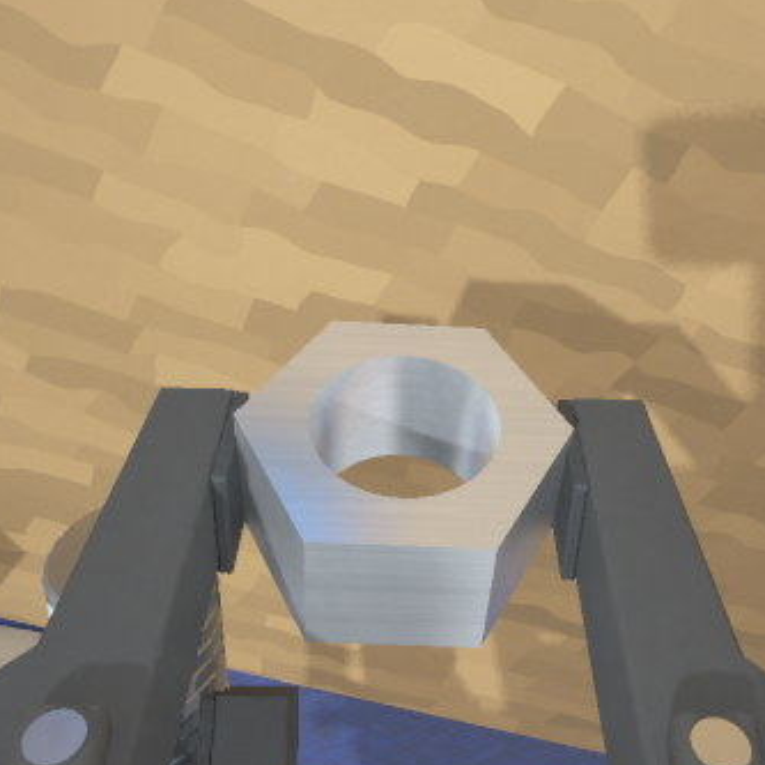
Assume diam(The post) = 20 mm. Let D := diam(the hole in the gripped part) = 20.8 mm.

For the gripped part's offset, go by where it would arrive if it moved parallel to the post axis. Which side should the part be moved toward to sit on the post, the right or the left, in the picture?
left
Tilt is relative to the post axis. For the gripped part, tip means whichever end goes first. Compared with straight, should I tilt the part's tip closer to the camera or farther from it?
Closer to the camera.
